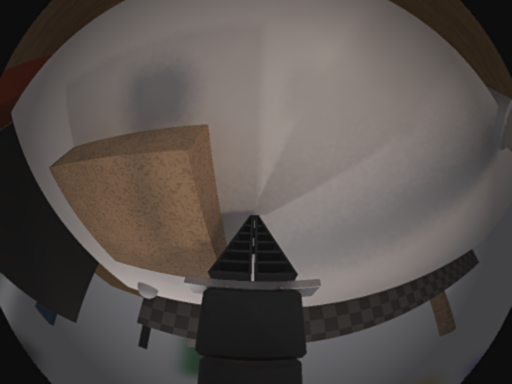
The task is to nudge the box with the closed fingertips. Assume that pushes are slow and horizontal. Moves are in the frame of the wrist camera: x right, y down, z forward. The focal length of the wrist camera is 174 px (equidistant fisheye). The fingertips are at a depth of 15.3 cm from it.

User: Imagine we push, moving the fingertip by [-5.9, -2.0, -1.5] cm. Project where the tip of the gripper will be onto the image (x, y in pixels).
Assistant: [183, 198]

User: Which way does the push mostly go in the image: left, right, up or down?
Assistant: left

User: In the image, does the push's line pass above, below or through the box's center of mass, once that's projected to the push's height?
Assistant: Above it

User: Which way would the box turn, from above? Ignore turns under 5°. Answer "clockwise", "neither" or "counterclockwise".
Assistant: counterclockwise

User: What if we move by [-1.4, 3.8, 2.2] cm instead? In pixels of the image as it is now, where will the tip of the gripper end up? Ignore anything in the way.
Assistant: [240, 253]
